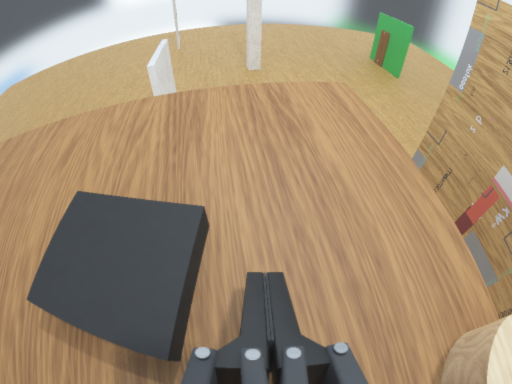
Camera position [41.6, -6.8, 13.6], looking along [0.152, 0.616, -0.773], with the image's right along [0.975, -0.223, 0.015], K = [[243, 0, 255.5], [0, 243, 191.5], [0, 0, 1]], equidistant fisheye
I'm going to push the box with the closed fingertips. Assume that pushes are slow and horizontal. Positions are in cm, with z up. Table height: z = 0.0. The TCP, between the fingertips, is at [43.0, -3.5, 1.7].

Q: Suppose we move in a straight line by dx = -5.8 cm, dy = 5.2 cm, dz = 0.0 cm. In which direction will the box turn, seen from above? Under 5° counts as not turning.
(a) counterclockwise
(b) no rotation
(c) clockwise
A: a

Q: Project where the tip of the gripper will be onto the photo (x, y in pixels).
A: [151, 222]

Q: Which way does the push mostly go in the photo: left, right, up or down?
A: left

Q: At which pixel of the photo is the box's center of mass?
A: [113, 265]

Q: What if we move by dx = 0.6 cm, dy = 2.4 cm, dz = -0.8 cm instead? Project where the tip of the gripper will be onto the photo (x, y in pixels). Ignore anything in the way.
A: [263, 252]

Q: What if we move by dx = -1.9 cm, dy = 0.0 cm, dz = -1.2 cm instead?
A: [228, 302]

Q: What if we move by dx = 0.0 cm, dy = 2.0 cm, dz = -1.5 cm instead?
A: [255, 265]

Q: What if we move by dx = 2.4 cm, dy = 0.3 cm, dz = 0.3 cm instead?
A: [309, 271]

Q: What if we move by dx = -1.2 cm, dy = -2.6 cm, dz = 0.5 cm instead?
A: [251, 345]

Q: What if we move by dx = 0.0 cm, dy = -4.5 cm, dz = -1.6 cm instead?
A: [283, 374]
